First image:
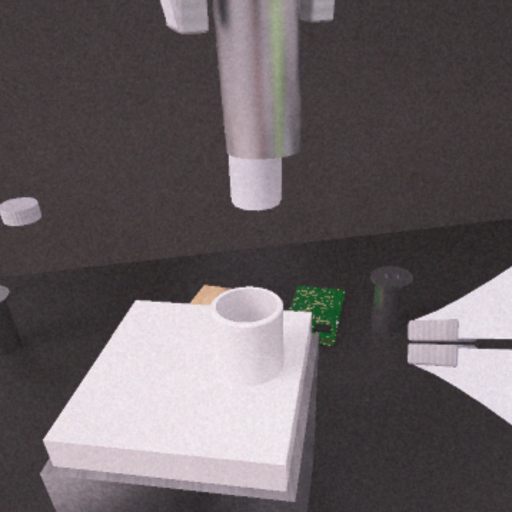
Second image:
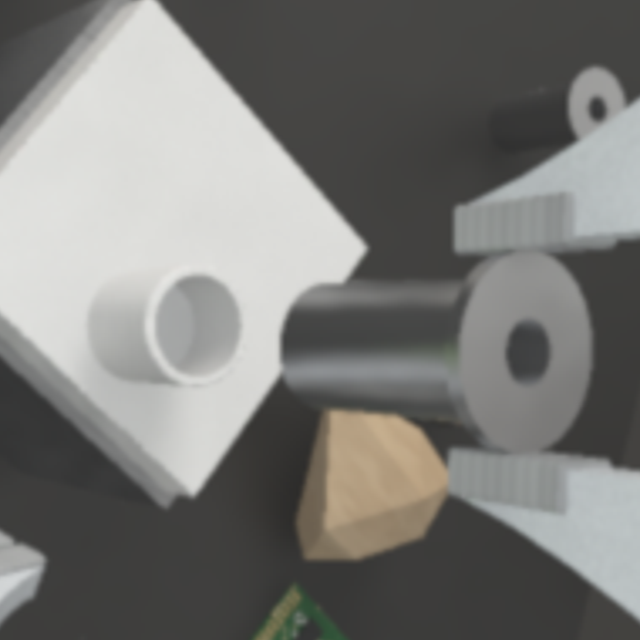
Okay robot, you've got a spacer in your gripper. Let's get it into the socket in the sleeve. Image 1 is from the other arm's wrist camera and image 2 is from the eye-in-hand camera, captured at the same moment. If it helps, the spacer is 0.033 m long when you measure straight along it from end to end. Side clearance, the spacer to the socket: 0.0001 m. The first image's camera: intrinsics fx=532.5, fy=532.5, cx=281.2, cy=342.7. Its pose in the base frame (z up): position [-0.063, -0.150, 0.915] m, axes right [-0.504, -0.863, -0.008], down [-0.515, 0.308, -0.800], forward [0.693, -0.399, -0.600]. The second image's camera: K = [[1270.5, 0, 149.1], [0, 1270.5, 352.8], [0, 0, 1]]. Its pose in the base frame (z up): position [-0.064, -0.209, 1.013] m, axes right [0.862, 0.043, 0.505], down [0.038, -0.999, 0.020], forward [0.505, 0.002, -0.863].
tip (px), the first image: (265, 149)
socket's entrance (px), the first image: (246, 305)
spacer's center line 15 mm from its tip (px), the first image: (260, 73)
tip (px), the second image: (327, 346)
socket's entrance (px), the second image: (199, 326)
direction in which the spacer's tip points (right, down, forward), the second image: [-0.57, -0.03, 0.82]
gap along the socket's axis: 43.9 mm
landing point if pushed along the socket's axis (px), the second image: (159, 342)
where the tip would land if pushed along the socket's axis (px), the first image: (269, 315)
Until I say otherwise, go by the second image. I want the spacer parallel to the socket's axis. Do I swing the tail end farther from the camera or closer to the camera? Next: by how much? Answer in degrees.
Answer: 4.6° closer
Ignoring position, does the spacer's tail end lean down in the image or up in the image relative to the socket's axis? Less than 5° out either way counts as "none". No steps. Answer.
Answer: none
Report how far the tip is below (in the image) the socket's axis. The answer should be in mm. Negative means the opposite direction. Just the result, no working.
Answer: +2.8
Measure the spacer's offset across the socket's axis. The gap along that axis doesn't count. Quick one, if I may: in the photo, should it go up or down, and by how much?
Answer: Up, 2.8 mm
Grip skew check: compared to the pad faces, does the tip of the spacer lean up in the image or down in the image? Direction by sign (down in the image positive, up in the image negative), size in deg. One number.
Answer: -0.4
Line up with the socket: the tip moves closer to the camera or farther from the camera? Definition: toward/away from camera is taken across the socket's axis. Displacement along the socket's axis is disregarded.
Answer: farther
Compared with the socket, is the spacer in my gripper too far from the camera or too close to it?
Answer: It's too close to the camera.
